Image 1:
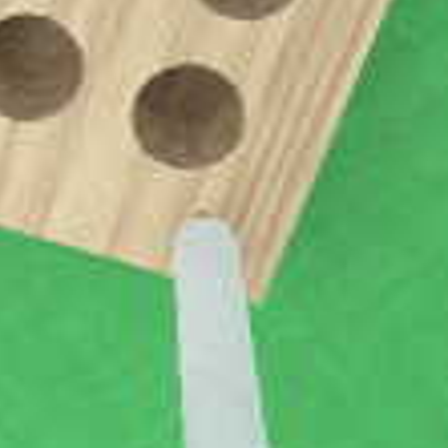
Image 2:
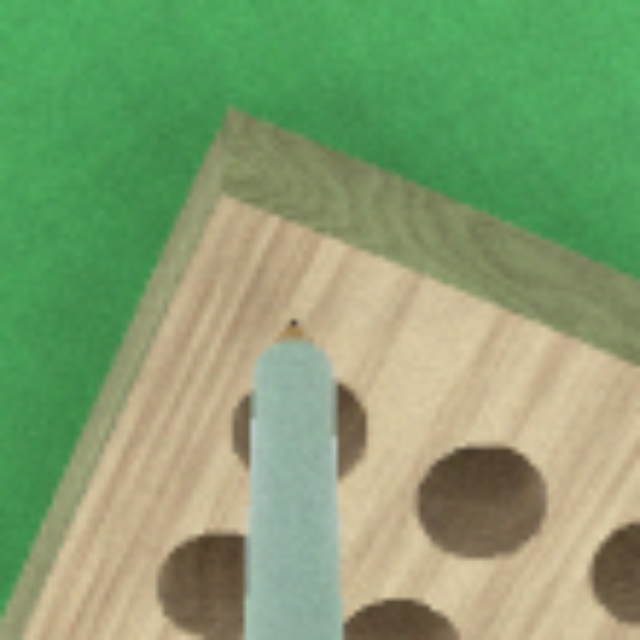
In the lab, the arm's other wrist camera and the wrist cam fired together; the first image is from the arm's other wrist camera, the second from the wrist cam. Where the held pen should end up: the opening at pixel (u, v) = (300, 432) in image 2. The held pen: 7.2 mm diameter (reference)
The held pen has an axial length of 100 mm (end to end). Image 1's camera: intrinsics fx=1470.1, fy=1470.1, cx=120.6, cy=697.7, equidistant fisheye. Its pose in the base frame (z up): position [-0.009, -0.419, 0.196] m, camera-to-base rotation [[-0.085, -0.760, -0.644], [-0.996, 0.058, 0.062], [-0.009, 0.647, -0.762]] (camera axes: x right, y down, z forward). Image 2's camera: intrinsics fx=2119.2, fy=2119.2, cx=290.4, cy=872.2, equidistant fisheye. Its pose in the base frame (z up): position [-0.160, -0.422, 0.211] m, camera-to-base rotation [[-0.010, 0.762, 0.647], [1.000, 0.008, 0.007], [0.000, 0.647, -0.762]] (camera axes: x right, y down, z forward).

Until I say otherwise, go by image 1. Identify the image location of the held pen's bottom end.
(201, 212)
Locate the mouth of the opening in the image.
(188, 118)
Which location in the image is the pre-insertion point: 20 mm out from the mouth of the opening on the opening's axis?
(194, 176)
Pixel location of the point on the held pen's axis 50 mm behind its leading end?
(222, 414)
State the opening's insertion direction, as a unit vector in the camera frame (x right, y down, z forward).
[0.01, -0.65, 0.76]
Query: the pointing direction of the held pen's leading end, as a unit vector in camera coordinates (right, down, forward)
[0.01, -0.65, 0.76]
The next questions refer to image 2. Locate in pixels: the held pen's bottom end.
(293, 323)
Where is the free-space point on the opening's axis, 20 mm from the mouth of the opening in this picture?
(300, 539)
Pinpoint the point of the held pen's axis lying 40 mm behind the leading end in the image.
(293, 545)
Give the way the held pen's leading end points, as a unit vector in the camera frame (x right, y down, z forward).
[0.00, -0.65, 0.76]
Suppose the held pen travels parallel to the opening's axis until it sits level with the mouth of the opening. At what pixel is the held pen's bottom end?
(293, 322)
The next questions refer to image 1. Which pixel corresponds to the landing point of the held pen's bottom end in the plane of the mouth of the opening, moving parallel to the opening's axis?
(201, 211)
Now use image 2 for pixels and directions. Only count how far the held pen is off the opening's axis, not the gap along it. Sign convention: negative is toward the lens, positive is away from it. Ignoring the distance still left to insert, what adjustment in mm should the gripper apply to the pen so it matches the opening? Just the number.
12
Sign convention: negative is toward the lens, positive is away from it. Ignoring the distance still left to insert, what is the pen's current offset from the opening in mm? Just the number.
-12
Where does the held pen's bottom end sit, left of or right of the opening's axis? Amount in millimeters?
Left, 1 mm
